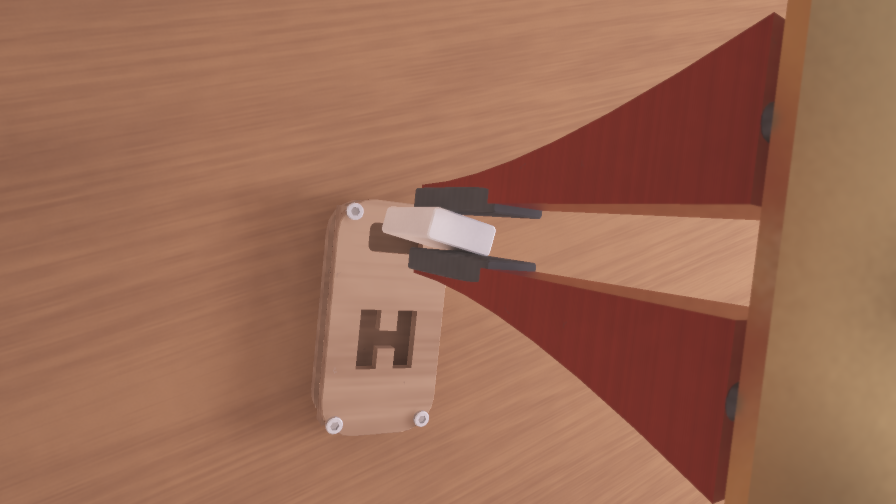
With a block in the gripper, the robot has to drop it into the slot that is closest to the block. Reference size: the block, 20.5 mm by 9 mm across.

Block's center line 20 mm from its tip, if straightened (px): (436, 229)
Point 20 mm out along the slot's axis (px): (417, 242)
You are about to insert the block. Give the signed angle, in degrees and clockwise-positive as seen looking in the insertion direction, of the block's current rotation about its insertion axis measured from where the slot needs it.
+11°
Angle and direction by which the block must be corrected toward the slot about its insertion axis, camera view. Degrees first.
11° counterclockwise
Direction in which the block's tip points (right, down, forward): [-0.45, -0.08, 0.89]
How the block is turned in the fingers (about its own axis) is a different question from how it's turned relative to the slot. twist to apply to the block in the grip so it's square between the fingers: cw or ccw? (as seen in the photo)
ccw
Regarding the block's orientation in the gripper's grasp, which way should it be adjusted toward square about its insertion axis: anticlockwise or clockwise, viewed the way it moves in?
Anticlockwise
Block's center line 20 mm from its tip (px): (436, 229)
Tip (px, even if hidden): (411, 227)
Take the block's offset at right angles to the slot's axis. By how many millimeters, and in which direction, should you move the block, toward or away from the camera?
6.3 mm away from the camera
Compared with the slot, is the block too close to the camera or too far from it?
Too close
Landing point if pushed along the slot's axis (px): (383, 224)
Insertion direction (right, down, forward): [-0.45, -0.08, 0.89]
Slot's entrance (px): (397, 239)
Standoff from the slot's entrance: 28.1 mm
